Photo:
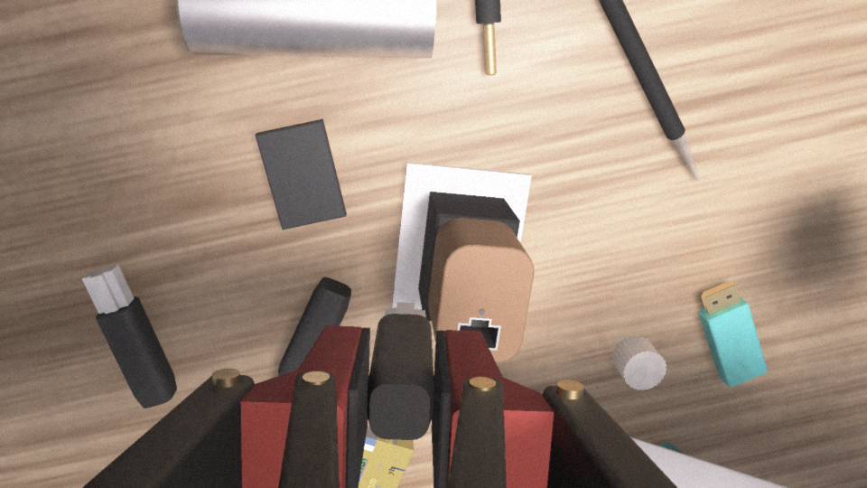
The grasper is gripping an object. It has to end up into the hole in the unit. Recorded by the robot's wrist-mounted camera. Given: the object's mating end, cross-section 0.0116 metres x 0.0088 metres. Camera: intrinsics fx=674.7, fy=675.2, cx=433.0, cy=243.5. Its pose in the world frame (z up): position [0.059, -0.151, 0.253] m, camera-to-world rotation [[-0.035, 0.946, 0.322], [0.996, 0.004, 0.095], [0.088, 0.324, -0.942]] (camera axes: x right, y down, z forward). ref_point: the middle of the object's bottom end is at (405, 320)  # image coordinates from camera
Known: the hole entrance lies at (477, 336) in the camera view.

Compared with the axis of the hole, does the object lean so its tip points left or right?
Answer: right

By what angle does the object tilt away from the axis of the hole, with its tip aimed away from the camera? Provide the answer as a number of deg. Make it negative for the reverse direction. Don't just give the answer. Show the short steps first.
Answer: If it were straight, the object would be seen about 26° from end-on
It's seen about 20° from end-on
Its back end leans 26 - 20 = 6° towards the camera, so its tip points away from the camera
Answer: 6

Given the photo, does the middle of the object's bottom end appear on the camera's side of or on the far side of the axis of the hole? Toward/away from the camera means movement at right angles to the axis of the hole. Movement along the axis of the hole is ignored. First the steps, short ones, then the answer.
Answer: Tip at (405, 320), hole at (477, 336)
Gap along the axis ≈ 10.7 mm
Pushed straight in, it lands at (403, 305)
Its miss has a component of 47.5 px towards the camera
Scale that way ≈ 2.91 px/mm
Offset = 47.5 / 2.91 = 16.3 mm
Answer: camera's side

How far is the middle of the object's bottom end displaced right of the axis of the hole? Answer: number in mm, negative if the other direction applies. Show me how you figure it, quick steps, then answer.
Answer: Tip at (405, 320), hole at (477, 336)
Gap along the axis ≈ 10.7 mm
Pushed straight in, it lands at (403, 305)
Its miss has a component of 65.7 px left
Scale that way ≈ 3.22 px/mm
Offset = 65.7 / 3.22 = 20.4 mm
Answer: -20.4

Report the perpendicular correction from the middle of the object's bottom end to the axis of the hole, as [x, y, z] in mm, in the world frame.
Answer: [10.9, 23.7, 0.0]

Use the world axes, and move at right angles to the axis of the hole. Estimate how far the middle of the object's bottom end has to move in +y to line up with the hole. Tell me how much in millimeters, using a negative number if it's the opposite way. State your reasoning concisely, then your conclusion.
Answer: Move right ≈ 20.4 mm, along [-0.24, 0.97, 0.00]
Move away from the camera ≈ 16.3 mm, along [0.97, 0.24, 0.00]
y: 20.4 × 0.97 + 16.3 × 0.24 = 23.7 mm
Answer: 23.7

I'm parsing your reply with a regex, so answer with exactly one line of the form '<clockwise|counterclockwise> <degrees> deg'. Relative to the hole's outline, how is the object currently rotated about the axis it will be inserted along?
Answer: counterclockwise 4 deg

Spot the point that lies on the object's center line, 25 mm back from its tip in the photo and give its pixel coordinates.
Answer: (403, 353)

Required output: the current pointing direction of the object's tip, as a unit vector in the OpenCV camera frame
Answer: [-0.02, -0.23, 0.97]

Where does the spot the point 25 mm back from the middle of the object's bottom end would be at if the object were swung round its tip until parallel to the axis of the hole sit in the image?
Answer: (409, 362)

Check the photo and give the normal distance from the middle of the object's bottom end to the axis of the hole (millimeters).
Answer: 26.1
